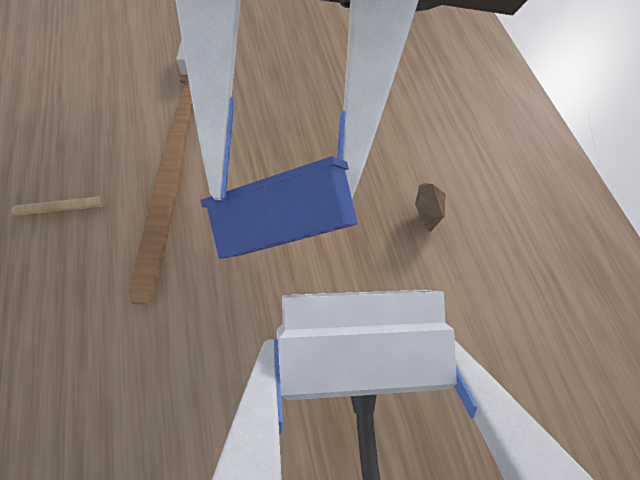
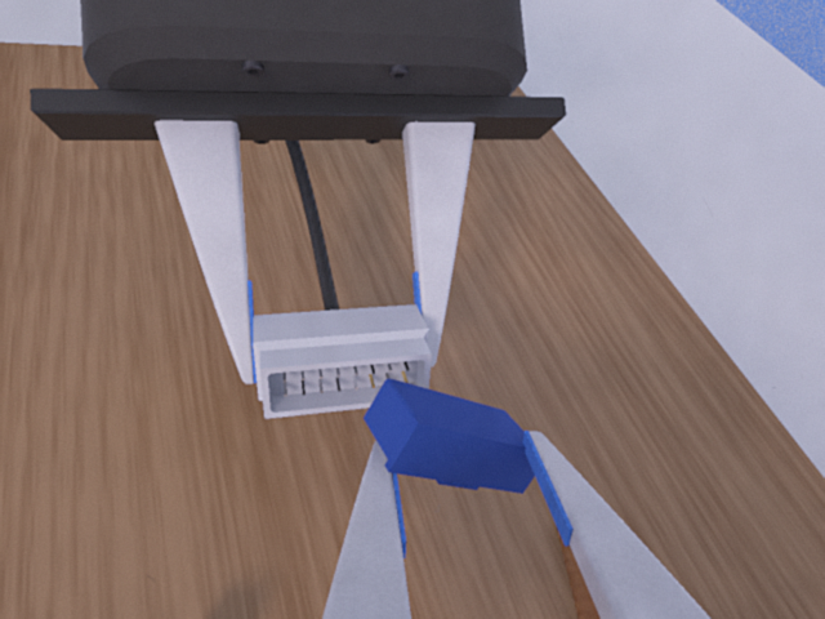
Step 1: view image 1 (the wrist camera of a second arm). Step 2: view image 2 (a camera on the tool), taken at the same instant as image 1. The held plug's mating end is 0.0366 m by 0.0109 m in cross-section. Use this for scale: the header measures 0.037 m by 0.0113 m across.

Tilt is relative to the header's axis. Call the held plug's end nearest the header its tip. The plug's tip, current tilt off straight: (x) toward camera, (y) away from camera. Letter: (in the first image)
y
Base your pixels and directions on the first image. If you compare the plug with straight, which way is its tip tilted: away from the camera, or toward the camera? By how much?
Away from the camera, 2 degrees
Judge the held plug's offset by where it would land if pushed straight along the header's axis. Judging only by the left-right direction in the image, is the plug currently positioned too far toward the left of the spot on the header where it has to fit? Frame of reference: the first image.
Yes
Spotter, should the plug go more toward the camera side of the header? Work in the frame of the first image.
No
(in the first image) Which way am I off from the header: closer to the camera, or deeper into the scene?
Closer to the camera.
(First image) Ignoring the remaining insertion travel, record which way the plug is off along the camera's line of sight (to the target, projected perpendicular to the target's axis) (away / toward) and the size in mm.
Toward, 3 mm
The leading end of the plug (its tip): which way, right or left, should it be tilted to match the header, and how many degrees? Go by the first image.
Left, 12°
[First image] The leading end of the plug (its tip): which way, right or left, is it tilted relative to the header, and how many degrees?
Right, 12°
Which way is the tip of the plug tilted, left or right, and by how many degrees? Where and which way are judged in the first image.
Right, 12 degrees
